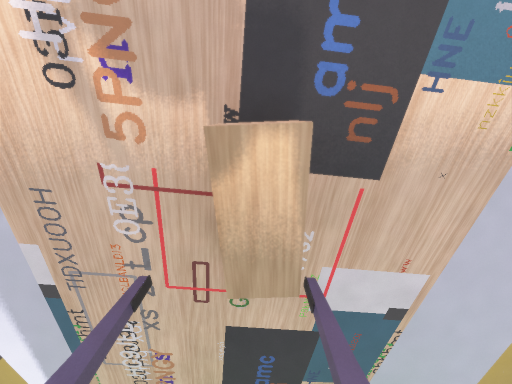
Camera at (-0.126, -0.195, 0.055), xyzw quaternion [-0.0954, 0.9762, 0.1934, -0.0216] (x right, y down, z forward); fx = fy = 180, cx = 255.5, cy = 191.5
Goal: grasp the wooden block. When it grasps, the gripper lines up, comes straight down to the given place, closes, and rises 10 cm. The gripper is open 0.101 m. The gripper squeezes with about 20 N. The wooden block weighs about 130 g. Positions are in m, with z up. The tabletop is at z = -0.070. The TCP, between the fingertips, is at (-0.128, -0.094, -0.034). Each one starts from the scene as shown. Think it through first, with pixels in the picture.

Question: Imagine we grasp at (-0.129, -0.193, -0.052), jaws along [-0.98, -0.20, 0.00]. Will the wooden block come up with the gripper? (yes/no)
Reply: Open fingertips: (168, 122) and (351, 121)
Their height above the table: 0.018 m
Way in: clear.
The fingers overlap it by 0.021 m from their tips.
Width at the pads: 0.048 m
Once gripped, the pads press on it head-on.
Weight: about 130 g
Center of mass: (260, 212), 0.055 m horizontally from the middle of where it's gripped
The pads can hold that.
Answer: yes

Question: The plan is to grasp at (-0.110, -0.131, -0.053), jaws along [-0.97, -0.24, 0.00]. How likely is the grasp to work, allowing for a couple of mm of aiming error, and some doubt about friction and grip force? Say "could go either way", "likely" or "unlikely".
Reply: Open fingertips: (140, 216) and (288, 210)
Their height above the table: 0.017 m
Way in: a finger hits the wooden block at (296, 222).
Answer: unlikely

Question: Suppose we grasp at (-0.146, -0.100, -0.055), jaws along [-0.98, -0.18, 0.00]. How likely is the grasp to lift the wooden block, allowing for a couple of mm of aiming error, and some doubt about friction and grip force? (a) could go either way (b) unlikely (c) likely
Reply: Open fingertips: (189, 254) and (321, 255)
Their height above the table: 0.015 m
Way in: clear.
The fingers overlap it by 0.023 m from their tips.
Width at the pads: 0.049 m
Once gripped, the pads press on it head-on.
Weight: about 130 g
Center of mass: (260, 212), 0.040 m horizontally from the middle of where it's gripped
The pads can hold that.
Answer: c
